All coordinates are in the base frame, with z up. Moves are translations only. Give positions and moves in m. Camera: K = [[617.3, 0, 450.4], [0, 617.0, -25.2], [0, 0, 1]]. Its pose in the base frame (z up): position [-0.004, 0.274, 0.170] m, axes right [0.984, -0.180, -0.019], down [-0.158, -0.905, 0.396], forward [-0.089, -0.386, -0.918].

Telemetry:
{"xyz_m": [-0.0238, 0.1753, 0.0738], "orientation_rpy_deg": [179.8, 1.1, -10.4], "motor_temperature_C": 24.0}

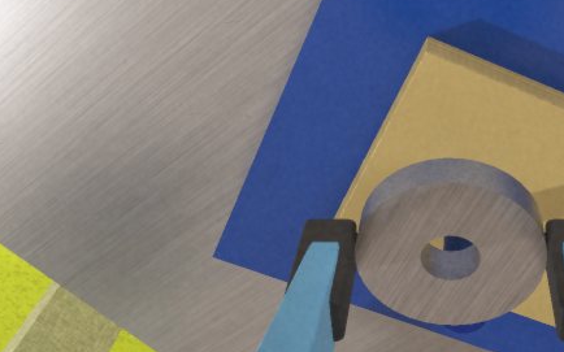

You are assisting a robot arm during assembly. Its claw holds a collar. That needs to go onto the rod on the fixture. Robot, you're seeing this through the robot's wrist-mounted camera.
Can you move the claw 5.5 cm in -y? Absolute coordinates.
[-0.0238, 0.1203, 0.0738]
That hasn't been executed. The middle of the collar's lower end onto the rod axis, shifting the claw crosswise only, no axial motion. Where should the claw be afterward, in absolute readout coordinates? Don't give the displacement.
[-0.0279, 0.1365, 0.0738]
